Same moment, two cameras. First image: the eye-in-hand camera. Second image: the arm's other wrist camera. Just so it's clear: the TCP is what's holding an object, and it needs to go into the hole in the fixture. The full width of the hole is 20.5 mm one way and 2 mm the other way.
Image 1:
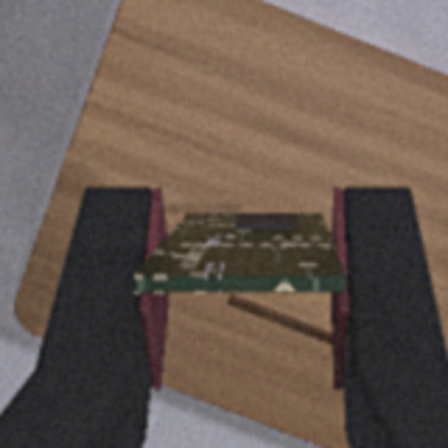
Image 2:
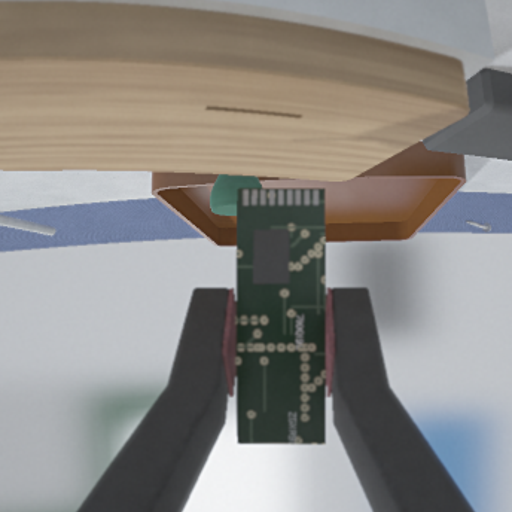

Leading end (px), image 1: (254, 217)
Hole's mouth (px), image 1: (286, 321)
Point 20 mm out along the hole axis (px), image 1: (282, 347)
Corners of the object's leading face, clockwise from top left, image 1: (187, 212), (321, 212), (321, 222), (187, 222)
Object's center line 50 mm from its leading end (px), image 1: (243, 270)
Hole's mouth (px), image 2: (255, 111)
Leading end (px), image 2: (281, 188)
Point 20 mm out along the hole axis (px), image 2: (257, 205)
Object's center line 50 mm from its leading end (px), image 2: (280, 407)
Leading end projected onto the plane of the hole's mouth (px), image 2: (279, 140)
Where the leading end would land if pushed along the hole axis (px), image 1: (259, 210)
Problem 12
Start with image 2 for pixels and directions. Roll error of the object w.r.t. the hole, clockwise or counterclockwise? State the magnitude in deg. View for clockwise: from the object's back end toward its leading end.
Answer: Counterclockwise, 21°
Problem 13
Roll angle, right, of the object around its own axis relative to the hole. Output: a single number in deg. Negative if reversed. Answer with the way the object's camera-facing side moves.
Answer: -21
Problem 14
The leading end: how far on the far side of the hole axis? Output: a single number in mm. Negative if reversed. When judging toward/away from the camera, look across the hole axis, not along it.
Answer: +18.0
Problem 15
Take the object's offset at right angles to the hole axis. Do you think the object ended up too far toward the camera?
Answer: No
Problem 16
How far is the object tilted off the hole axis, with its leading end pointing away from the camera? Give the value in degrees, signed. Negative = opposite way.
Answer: +1
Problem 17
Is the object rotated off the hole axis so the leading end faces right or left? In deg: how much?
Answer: Right, 2°
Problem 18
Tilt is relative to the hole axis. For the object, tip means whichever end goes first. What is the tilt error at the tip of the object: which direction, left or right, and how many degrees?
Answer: Right, 2°
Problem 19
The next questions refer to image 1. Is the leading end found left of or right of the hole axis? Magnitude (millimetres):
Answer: Left, 4.4 mm
